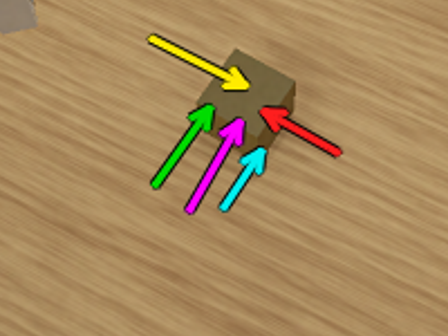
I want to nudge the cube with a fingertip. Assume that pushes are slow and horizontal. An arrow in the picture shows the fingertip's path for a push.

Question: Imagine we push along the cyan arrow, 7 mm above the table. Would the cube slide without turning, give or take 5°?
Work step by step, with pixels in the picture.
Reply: The push goes from (223, 207) to (261, 151).
In the picture, it goes mostly up.
The center of mass is at (247, 106). Projected to the push's height, it's at (247, 113).
The push's line passes right of the center of mass.
Pushing up, right of the center of mass, turns it counterclockwise.
Answer: No
